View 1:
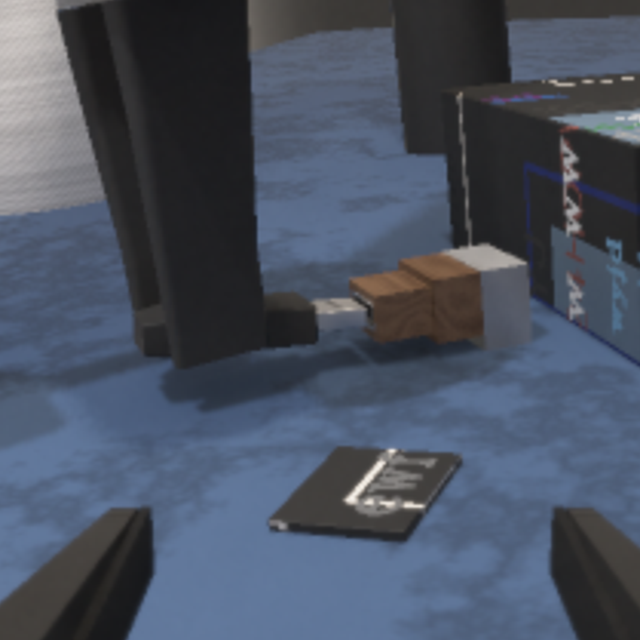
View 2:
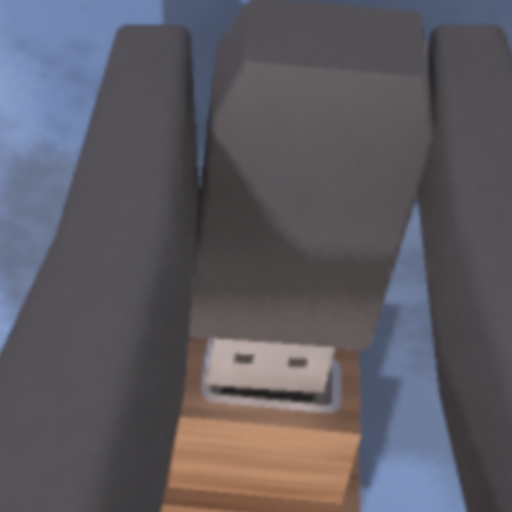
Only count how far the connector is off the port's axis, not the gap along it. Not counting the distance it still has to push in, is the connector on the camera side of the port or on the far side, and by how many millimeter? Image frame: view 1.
On the camera side, 0.8 mm.
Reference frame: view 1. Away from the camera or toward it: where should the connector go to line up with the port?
Away from it
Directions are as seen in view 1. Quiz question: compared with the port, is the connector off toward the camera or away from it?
Toward it
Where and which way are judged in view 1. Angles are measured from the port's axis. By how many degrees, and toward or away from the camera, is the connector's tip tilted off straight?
2 degrees, away from the camera.
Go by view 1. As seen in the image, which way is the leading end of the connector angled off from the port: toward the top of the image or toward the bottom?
bottom
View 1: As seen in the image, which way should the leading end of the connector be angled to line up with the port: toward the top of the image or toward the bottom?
top
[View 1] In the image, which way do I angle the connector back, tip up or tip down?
Tip up
